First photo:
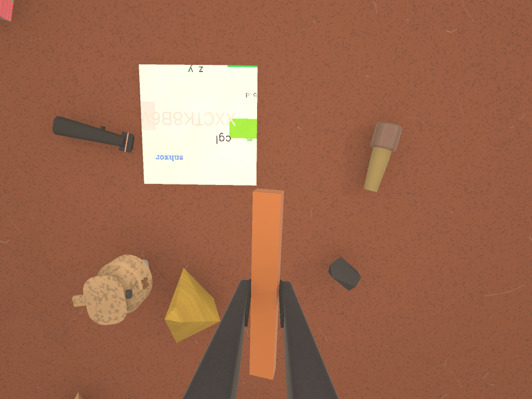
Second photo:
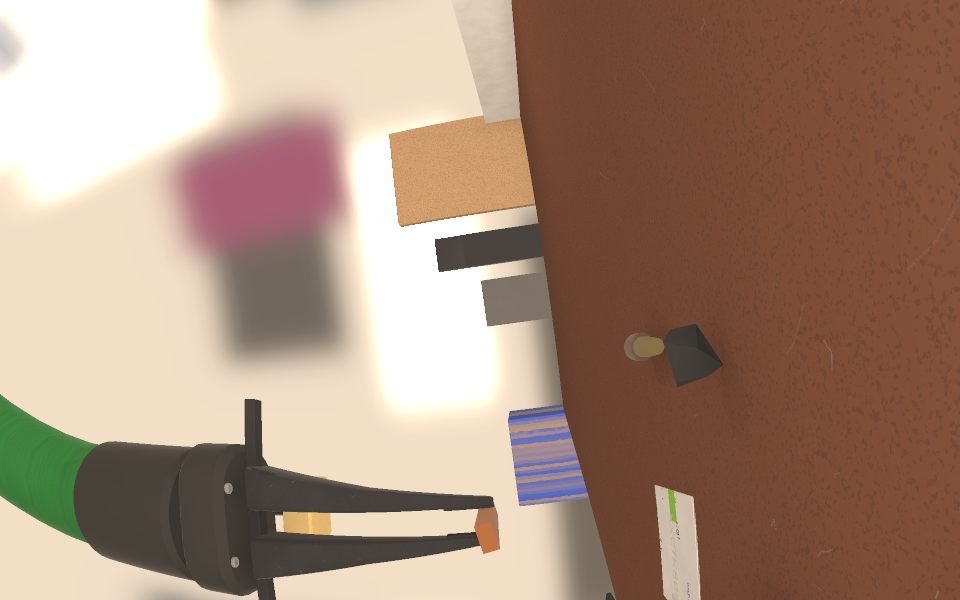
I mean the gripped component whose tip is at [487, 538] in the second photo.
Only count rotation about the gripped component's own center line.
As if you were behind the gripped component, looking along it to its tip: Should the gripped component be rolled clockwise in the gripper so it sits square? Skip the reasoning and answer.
no

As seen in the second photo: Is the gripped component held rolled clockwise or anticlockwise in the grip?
anticlockwise

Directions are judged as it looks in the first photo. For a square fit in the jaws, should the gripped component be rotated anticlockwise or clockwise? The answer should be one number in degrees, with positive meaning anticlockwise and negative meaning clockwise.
12.6

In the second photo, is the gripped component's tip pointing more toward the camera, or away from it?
toward

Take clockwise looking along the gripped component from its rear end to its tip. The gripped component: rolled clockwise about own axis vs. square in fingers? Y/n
yes
